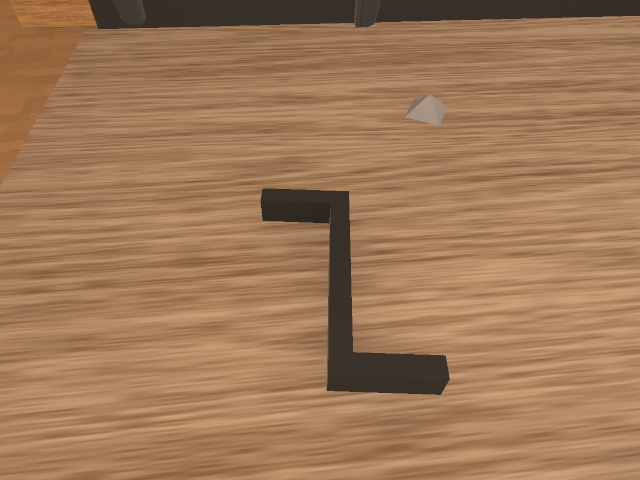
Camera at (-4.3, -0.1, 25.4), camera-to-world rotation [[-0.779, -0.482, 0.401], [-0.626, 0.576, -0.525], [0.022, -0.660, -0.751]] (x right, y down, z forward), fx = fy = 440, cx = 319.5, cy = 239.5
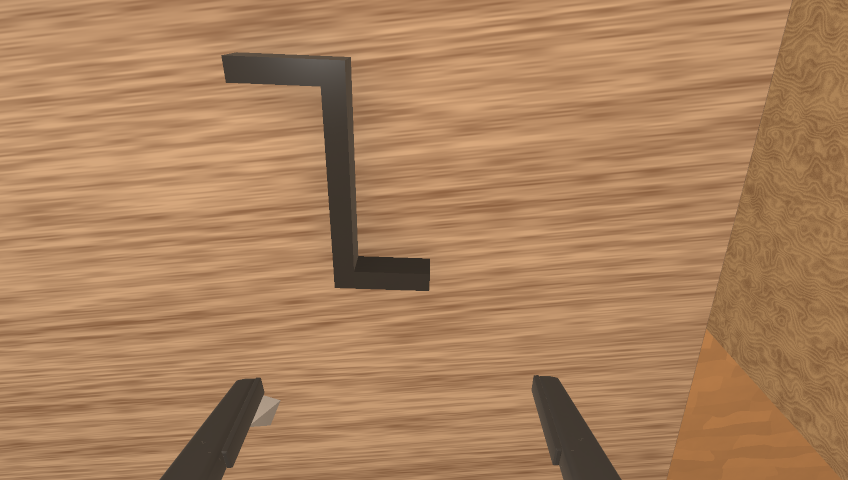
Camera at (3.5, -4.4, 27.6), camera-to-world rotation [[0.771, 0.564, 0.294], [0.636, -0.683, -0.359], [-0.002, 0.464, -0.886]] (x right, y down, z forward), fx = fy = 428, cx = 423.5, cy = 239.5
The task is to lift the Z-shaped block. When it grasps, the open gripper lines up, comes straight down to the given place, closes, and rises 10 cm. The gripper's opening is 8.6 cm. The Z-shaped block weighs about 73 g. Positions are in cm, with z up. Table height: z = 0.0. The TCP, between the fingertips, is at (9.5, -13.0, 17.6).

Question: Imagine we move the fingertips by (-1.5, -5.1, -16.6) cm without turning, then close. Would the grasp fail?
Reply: No.
